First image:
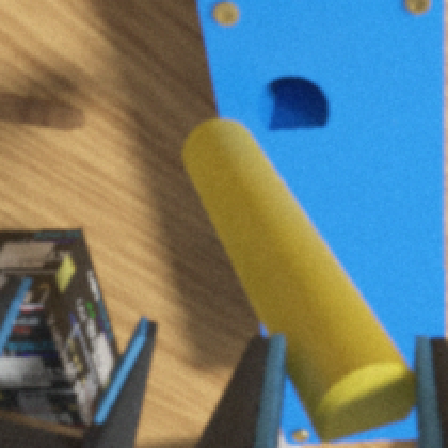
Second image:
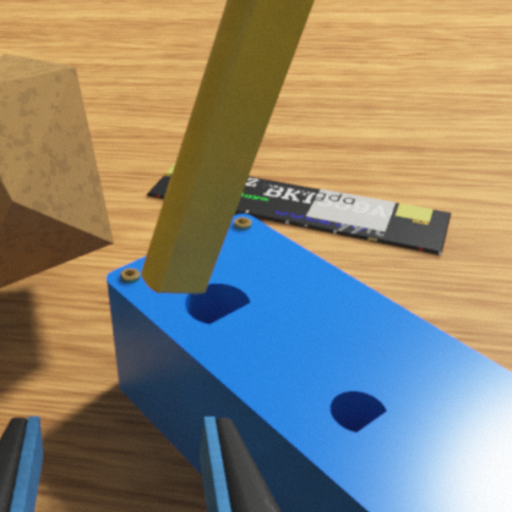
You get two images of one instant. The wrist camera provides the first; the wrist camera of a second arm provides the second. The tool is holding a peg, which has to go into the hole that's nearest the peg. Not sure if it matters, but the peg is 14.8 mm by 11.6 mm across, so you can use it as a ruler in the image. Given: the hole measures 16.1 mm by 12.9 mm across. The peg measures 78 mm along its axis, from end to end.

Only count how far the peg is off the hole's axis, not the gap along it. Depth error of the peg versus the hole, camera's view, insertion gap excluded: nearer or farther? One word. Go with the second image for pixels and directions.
nearer
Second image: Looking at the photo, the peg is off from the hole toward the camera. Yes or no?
Yes
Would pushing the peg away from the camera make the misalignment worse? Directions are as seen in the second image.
No
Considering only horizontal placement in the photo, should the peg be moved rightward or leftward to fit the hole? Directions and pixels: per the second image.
It should be moved rightward.
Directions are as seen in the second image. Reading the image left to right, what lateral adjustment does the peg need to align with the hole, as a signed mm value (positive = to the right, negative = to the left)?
+10.6 mm
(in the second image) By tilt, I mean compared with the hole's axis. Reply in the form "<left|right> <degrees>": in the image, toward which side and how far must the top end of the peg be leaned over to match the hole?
left 18
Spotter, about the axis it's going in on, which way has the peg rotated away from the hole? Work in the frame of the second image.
Clockwise
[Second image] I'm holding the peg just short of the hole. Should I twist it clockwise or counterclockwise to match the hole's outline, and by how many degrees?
Counterclockwise, 8 degrees.
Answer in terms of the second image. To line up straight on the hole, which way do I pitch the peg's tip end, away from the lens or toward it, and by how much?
Away from the lens, 14°
